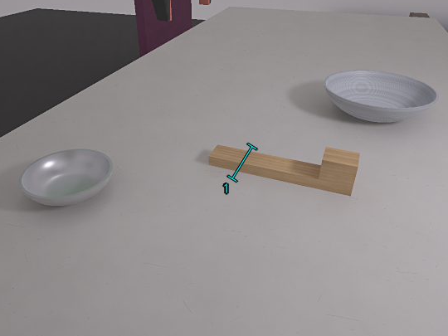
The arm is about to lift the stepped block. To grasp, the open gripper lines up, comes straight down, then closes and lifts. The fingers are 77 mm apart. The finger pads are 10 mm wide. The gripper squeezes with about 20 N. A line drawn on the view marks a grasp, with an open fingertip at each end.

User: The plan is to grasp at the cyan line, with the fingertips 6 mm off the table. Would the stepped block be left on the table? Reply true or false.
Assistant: false
